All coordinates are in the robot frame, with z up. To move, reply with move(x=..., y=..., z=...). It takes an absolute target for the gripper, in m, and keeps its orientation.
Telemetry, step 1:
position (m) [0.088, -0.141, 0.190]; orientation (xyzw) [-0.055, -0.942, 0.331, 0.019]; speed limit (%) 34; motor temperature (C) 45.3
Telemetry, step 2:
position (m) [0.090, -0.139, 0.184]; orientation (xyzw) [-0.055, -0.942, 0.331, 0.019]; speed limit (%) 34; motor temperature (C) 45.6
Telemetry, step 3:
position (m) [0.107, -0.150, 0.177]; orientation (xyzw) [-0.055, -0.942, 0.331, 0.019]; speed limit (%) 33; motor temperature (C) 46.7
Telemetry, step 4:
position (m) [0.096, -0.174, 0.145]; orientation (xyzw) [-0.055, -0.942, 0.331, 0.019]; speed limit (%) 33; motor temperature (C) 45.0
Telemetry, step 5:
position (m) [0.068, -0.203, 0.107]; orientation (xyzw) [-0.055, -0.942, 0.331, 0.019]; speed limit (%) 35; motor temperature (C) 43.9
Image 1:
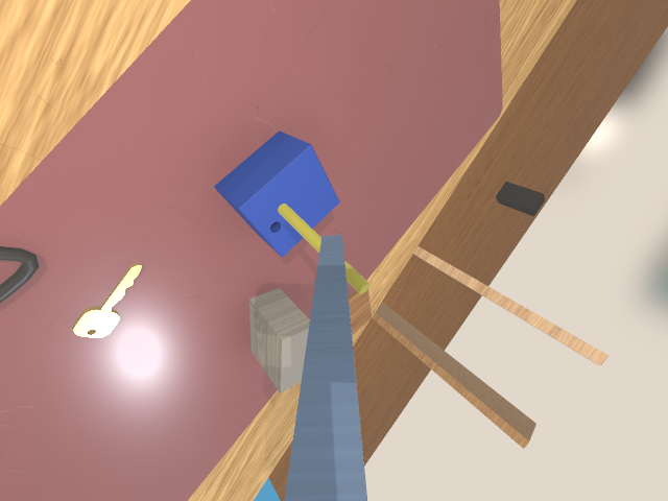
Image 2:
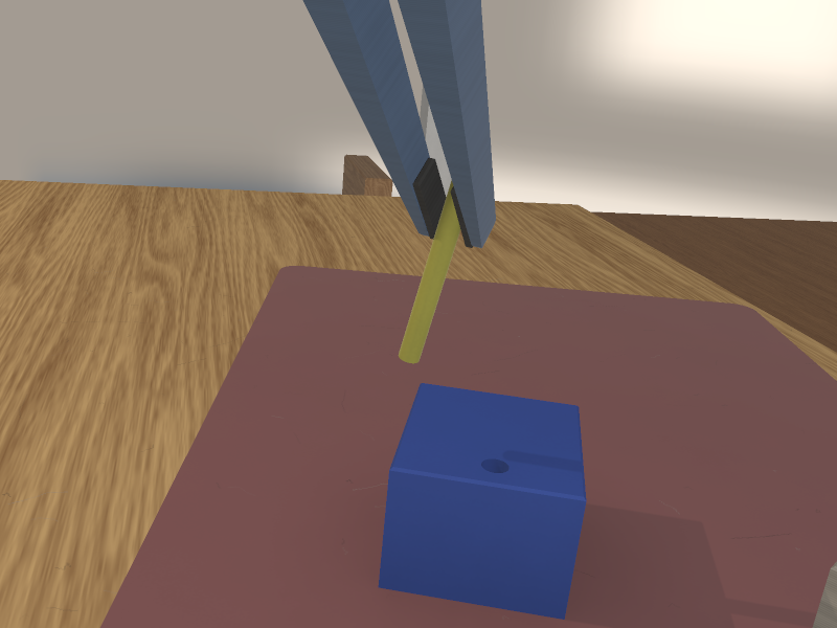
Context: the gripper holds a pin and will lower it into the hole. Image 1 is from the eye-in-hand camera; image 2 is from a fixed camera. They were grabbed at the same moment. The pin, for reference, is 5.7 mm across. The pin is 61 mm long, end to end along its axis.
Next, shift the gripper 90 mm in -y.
move(x=0.068, y=-0.293, z=0.107)
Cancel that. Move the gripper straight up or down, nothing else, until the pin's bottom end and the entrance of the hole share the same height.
move(x=0.068, y=-0.203, z=0.082)
